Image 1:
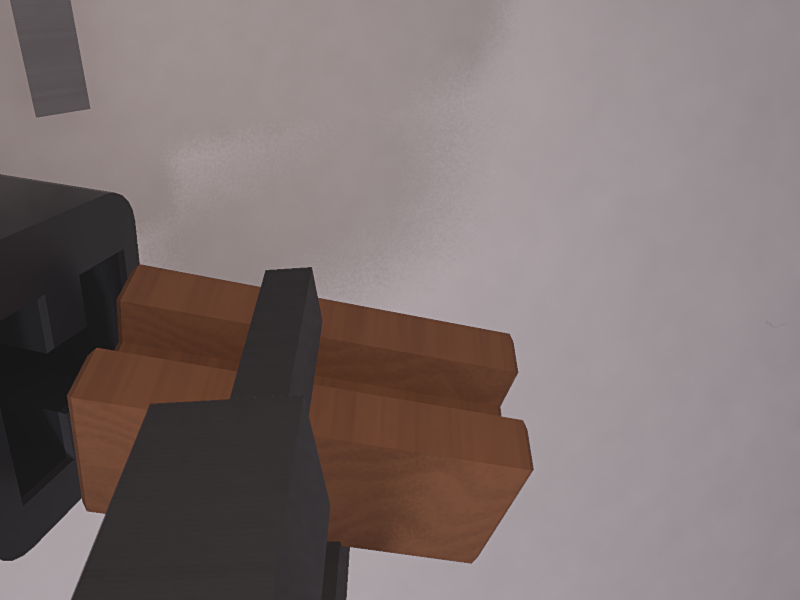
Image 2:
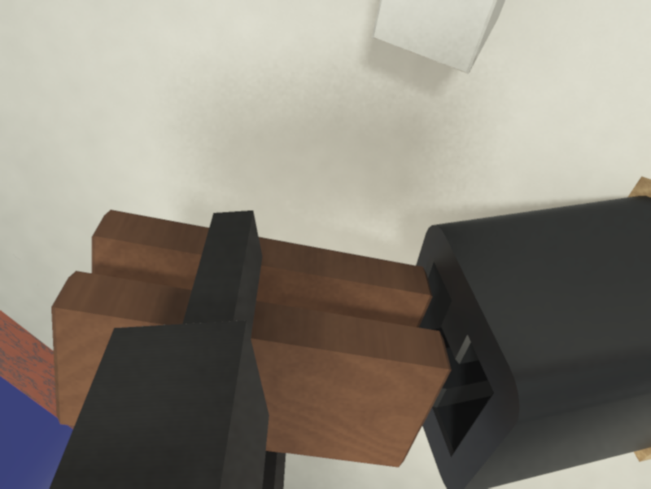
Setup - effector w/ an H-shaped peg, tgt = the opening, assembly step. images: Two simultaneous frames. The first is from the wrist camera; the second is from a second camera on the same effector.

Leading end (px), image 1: x=107, y=384
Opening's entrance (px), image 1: x=76, y=369
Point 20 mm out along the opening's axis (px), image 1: x=164, y=388
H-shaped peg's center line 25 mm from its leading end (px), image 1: x=231, y=405
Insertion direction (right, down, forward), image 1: [-0.97, -0.17, 0.18]
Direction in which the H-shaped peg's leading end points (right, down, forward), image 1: [-0.97, -0.19, -0.14]
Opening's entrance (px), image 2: x=441, y=357
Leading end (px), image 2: x=415, y=364
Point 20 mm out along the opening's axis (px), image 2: x=368, y=371
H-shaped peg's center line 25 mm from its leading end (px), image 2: x=321, y=349
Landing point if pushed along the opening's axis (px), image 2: x=443, y=359
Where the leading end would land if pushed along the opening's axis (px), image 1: x=73, y=377

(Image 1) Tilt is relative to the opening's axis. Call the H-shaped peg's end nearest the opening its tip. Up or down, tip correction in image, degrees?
Up 3°

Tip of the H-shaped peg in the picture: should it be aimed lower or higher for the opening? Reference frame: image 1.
higher

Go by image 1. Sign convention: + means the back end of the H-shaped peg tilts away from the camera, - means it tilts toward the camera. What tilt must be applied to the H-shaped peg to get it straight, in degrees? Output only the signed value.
-18

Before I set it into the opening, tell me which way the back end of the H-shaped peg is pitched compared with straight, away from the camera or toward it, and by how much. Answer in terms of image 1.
Away from the camera by 18°

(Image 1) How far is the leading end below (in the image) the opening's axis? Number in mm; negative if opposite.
2

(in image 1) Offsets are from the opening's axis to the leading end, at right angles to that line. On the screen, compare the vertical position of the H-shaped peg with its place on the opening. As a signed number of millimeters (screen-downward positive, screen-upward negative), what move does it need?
-2 mm

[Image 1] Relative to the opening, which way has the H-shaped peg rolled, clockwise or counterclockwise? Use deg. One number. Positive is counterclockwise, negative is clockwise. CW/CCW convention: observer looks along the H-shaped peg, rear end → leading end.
14

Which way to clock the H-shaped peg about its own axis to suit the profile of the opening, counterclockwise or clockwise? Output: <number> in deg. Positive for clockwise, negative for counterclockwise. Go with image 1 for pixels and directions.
14

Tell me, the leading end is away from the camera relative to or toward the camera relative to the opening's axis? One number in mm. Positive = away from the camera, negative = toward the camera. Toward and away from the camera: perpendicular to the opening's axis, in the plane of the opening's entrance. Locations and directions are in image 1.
0

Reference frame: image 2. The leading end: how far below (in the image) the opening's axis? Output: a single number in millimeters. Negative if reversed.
0
